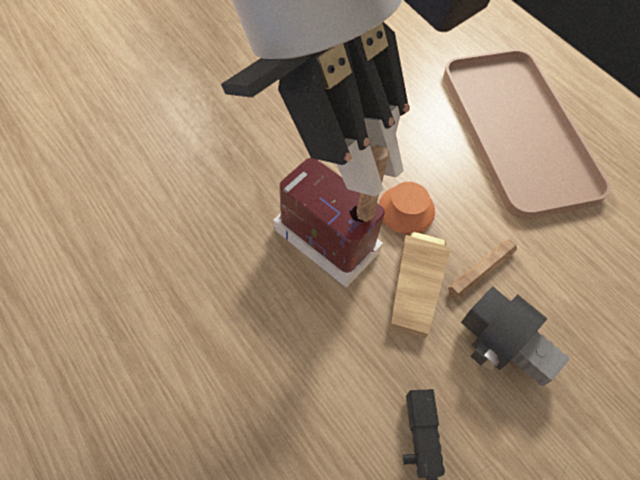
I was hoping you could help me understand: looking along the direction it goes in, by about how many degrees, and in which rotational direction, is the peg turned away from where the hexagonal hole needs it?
12.9° clockwise
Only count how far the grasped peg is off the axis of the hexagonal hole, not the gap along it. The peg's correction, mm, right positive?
-4 mm
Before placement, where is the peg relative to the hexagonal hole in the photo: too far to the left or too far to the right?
It's too far to the right.
